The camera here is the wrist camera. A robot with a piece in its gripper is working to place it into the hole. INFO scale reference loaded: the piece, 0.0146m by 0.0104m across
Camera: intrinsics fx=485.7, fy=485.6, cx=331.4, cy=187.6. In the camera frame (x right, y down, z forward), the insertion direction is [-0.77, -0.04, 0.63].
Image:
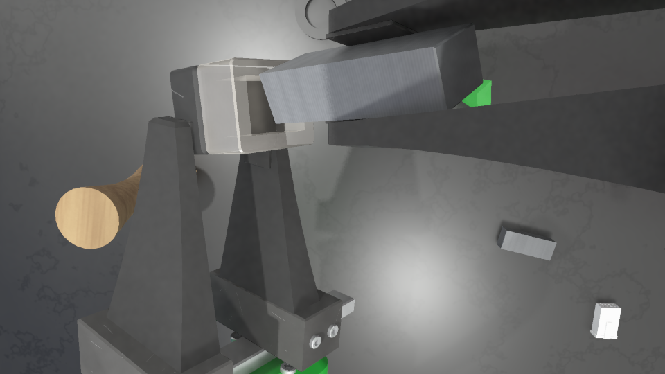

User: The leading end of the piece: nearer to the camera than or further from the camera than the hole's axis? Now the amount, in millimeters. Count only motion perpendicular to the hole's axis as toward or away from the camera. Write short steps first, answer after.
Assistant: Leading end at [290, 87], hole at [277, 104]
Gap along the axis ≈ 6.9 mm
Pushed straight in, it lands at [267, 90]
Its miss has a component of 7.6 px nearer to the camera
Scale that way ≈ 3.24 px/mm
Offset = 7.6 / 3.24 = 2.3 mm
Answer: 2.3 mm nearer
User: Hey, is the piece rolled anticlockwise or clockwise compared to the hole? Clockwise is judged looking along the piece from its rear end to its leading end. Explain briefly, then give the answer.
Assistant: Across its leading end, its midline runs from [282, 63] to [297, 110]
Matched to the hole, that would run from [288, 62] to [292, 112]
So it's rolled about 18° anticlockwise
Answer: Anticlockwise
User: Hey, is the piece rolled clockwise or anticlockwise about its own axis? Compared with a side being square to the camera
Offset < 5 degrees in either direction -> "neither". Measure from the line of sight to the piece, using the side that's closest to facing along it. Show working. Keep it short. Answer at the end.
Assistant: Across its leading end, its midline runs from [282, 63] to [297, 110]
Square to the camera, that would run from [286, 62] to [293, 112]
So it's rolled about 14° anticlockwise
Answer: Anticlockwise
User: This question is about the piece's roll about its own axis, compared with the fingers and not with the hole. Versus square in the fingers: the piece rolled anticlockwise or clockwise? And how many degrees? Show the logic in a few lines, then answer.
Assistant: Across its leading end, its midline runs from [282, 63] to [297, 110]
Square in the fingers, that would run from [290, 62] to [289, 112]
So it's rolled about 26° anticlockwise
Answer: 26 degrees anticlockwise
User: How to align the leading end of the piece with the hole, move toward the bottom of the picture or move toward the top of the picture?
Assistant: Down
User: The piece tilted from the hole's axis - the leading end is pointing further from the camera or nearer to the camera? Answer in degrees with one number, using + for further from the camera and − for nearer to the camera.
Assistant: 1
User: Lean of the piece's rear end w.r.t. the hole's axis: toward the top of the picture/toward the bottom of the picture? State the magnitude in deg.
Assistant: 0 degrees
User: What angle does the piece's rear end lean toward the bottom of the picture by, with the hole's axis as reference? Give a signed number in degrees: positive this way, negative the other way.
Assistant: 0
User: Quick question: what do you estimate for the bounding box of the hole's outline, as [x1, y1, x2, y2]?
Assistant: [245, 75, 304, 136]
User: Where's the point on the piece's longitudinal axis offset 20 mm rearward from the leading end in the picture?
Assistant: [366, 78]
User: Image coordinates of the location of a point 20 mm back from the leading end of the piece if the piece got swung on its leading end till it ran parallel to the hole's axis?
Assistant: [367, 77]
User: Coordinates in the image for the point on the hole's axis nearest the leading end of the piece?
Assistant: [299, 102]
